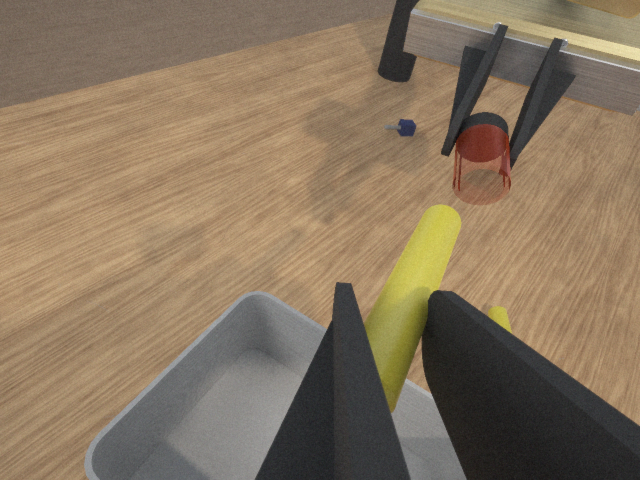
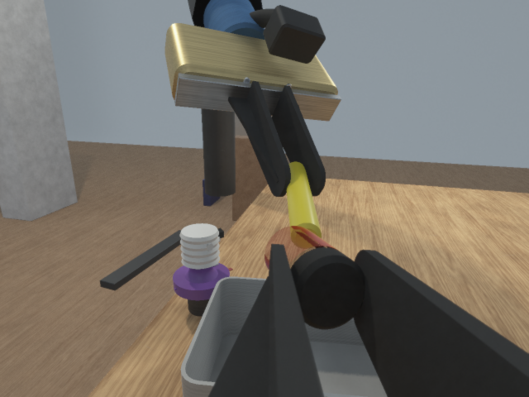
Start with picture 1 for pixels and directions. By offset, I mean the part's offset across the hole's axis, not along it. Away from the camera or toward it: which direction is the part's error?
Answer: Toward the camera.
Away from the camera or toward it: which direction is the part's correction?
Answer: Away from the camera.
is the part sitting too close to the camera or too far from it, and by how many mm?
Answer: too close to the camera, 4 mm
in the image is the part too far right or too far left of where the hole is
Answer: too far left
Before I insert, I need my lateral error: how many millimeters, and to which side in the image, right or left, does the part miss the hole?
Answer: 13 mm, left
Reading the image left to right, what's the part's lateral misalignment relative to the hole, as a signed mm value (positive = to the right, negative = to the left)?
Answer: -13 mm
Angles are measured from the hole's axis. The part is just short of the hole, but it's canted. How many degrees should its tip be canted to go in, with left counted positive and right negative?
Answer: +7.5°
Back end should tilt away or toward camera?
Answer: away
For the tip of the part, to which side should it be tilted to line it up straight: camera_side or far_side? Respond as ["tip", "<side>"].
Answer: ["tip", "camera_side"]
